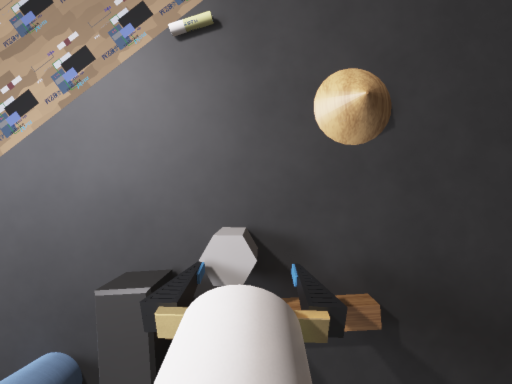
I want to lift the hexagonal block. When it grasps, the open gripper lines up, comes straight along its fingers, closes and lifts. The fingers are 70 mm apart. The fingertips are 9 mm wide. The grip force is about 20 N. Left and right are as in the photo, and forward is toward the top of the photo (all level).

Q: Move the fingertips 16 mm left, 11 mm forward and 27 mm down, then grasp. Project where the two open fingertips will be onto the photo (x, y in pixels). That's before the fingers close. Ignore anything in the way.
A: (196, 244) and (270, 245)

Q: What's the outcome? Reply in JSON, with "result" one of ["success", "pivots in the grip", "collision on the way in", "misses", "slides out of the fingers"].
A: {"result": "success"}

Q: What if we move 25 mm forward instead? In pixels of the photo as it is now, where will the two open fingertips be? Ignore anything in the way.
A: (205, 235) and (291, 237)
